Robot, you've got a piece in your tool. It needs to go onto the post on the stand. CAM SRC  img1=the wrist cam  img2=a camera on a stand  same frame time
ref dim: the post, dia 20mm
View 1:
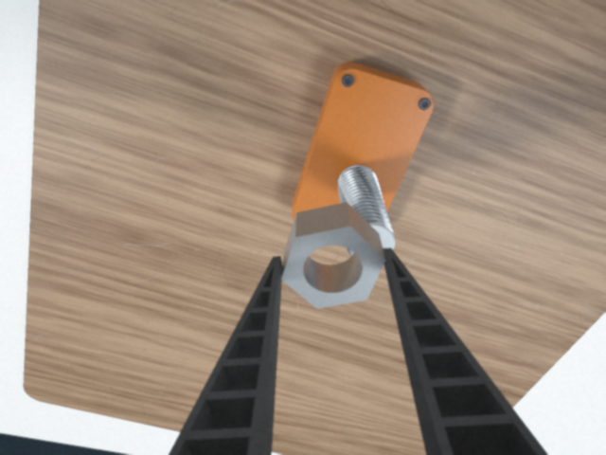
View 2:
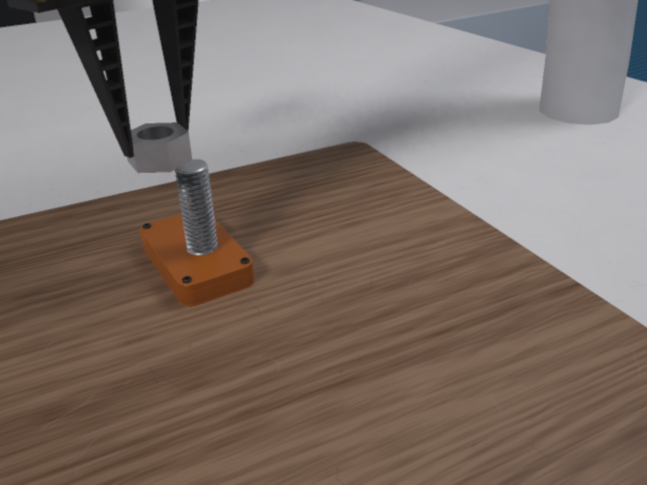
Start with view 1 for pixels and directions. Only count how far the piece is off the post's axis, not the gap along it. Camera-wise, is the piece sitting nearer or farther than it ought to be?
nearer

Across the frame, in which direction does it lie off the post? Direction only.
left

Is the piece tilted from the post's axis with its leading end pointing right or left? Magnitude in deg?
0°

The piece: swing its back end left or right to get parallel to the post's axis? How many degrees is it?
0°
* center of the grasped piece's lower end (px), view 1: (330, 242)
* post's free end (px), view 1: (370, 245)
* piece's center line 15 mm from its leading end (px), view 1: (332, 266)
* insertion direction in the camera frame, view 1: [0.01, -0.52, 0.85]
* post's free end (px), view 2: (190, 165)
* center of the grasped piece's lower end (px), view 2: (160, 160)
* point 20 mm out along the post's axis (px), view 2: (186, 133)
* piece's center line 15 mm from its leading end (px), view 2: (156, 136)
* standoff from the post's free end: 6.8 mm
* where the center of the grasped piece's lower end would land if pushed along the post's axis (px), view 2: (162, 171)
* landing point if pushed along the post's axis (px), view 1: (329, 233)
